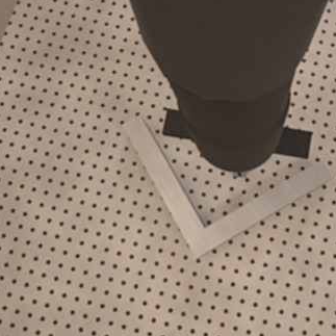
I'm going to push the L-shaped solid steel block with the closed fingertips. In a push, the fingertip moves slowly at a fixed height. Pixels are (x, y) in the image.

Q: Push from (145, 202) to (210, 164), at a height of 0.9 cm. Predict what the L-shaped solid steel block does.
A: It slides, and turns clockwise by about 25° (seen from above).
